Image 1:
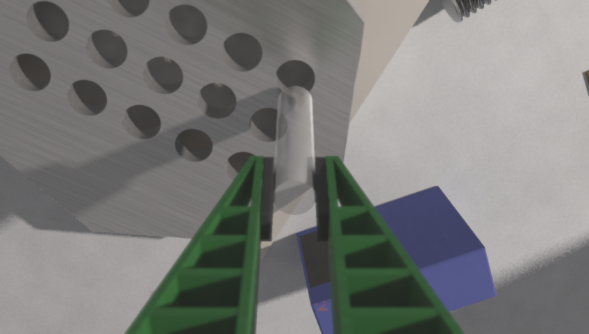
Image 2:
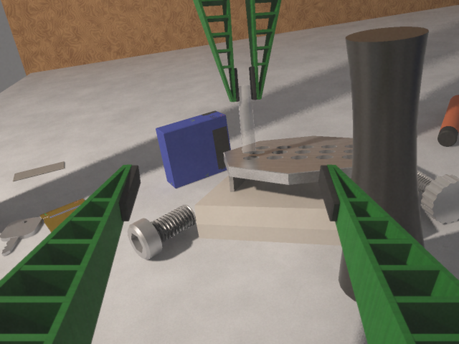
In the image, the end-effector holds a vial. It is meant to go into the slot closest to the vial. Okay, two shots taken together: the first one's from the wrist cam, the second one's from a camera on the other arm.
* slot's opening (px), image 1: (295, 78)
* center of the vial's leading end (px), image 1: (295, 99)
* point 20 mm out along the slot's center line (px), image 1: (295, 109)
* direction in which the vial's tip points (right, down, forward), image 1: [0.00, -0.56, 0.83]
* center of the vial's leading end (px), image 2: (249, 152)
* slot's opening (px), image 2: (251, 157)
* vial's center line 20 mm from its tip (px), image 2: (247, 124)
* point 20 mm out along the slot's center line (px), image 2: (249, 129)
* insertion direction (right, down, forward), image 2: [0.08, 0.97, 0.25]
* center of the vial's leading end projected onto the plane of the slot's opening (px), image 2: (249, 156)
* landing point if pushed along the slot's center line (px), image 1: (294, 95)
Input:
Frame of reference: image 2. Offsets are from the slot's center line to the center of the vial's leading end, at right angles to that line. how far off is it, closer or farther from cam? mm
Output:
farther, 5.2 mm
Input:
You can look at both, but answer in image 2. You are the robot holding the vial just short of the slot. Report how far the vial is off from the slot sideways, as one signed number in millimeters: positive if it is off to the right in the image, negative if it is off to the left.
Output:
-1.1 mm
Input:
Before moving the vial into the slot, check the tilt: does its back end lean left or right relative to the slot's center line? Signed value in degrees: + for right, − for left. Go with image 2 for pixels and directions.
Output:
0
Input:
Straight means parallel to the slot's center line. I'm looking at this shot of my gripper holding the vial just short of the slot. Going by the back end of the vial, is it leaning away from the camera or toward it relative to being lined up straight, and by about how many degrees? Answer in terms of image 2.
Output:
Away from the camera, 3°
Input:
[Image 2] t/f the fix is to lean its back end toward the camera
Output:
true
